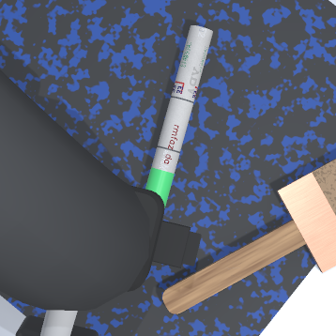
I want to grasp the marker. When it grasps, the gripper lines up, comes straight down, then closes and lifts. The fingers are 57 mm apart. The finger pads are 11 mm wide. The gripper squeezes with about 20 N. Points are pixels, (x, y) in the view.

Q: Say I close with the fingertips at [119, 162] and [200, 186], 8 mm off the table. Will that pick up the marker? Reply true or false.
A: true
